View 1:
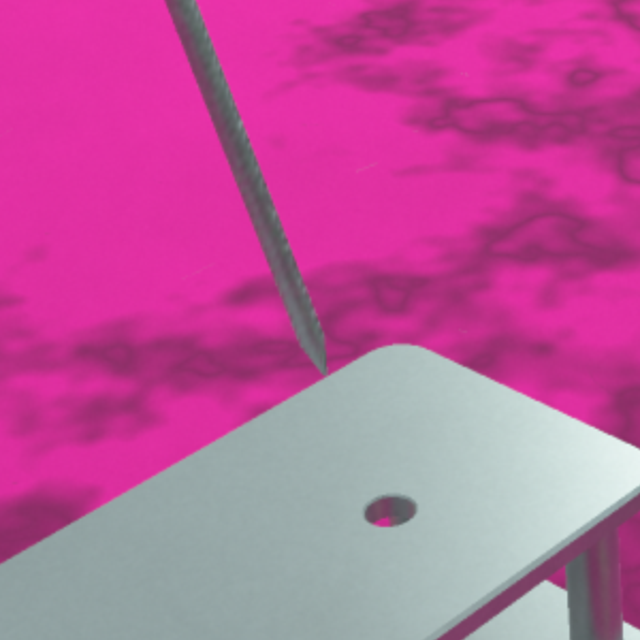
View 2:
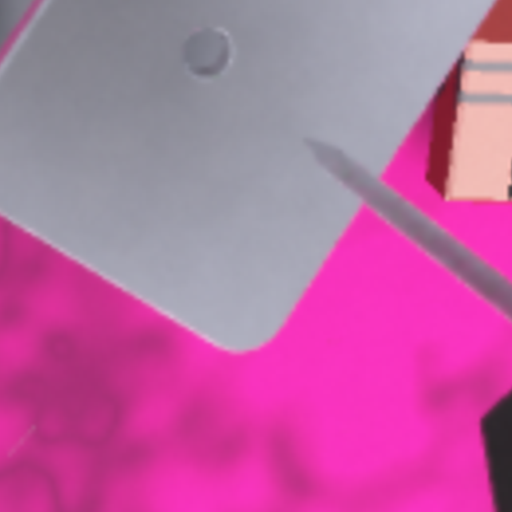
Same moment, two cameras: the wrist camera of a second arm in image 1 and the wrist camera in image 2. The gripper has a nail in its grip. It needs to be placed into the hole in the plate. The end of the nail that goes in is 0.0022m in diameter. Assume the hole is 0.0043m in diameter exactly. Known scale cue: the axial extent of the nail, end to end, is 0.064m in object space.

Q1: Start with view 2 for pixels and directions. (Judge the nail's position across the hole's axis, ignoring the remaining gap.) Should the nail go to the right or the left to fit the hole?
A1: It should go to the left.

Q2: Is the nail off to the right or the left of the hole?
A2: It's off to the right.

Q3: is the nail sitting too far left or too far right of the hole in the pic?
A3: too far right

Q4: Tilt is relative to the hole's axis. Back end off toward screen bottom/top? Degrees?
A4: Toward screen bottom, 4°

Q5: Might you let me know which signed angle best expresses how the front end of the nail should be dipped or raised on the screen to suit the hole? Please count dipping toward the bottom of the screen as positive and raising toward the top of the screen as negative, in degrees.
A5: +4°

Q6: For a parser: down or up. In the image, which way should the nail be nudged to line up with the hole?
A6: up

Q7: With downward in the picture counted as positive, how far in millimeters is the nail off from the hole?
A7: +3 mm

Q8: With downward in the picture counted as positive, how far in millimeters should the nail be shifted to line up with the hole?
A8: -3 mm

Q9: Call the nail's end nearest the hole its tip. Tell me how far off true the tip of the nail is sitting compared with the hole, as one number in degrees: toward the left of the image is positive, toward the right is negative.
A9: 13°
